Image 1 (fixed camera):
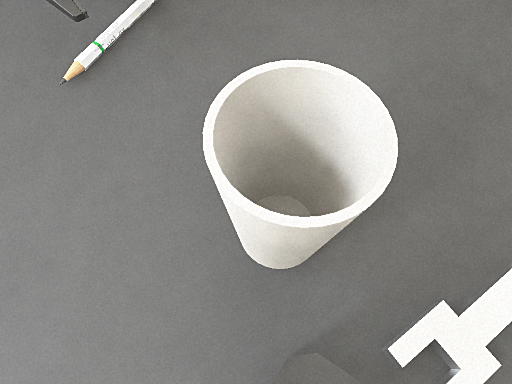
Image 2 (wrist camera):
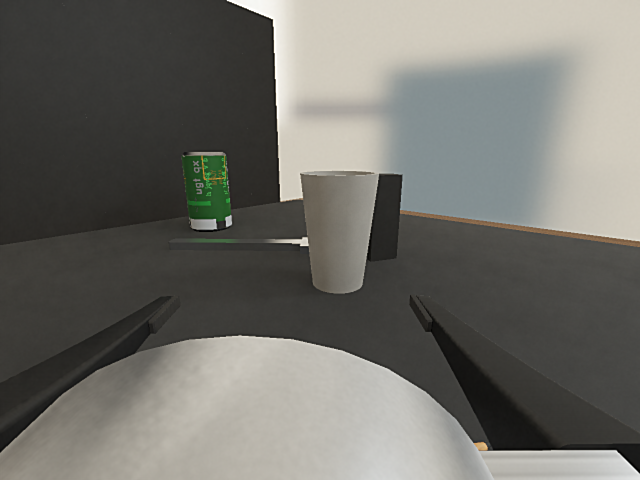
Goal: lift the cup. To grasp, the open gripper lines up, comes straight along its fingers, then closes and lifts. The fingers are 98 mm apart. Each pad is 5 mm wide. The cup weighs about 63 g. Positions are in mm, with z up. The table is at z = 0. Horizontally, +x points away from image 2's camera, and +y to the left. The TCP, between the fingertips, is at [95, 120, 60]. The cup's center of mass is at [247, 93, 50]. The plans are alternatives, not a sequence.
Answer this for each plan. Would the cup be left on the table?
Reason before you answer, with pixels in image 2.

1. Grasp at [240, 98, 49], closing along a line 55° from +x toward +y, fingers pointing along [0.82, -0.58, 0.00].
Open fingertips: [291, 227] and [384, 244]
Their height above the table: 49 mm
Way in: clear.
The fingers overlap it by 21 mm from their tips.
Width at the pads: 54 mm
Once gripped, the pads press on it about 20° from head-on.
Weight: about 63 g
Center of mass: [338, 232]
The pads can hold that.
Answer: No.

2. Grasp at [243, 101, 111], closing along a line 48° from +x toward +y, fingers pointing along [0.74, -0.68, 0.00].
Open fingertips: [291, 163] and [380, 166]
Their height above the table: 111 mm
Way in: clear.
Between the pads: nothing. They close 5 mm to the side of it.
Answer: Yes.

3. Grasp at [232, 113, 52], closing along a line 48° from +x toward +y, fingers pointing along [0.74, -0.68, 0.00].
Open fingertips: [280, 225] and [363, 245]
Their height above the table: 52 mm
Way in: clear.
The fingers overlap it by 5 mm from their tips.
They meet a corner or a slope.
That's too steep for friction to hold.
Answer: Yes.

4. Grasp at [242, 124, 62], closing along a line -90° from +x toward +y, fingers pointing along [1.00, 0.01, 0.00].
Open fingertips: [249, 221] and [358, 221]
Their height above the table: 62 mm
Way in: a finger hits the cup at [362, 223].
Answer: Yes.

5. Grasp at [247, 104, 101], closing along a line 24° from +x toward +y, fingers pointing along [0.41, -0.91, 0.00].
Open fingertips: [306, 173] and [355, 180]
Their height above the table: 101 mm
Way in: clear.
The fingers overlap it by 24 mm from their tips.
Width at the pads: 62 mm
Once gripped, the pads press on it about 20° from head-on.
Weight: about 63 g
Center of mass: [338, 232]
The pads can hold that.
Answer: No.
